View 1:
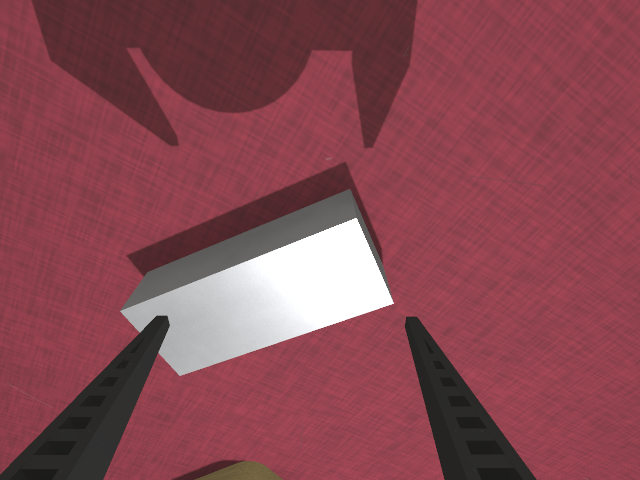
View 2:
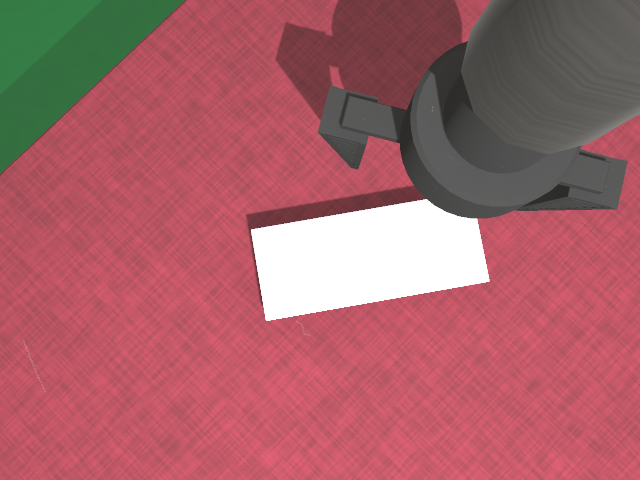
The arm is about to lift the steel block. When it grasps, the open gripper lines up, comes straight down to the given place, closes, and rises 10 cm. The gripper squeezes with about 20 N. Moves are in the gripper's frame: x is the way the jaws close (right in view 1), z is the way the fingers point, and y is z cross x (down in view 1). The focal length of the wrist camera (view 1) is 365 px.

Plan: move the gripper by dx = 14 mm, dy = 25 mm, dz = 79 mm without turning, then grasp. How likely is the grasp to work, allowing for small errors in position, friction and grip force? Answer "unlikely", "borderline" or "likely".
unlikely
